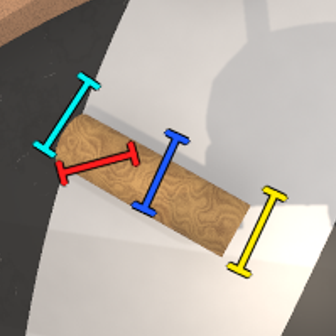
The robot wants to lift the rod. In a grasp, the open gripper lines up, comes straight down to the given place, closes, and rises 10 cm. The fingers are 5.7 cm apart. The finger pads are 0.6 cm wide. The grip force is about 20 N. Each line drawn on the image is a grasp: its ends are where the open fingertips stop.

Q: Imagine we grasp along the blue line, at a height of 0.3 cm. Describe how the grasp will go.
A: It's held firmly, and lifts cleanly.
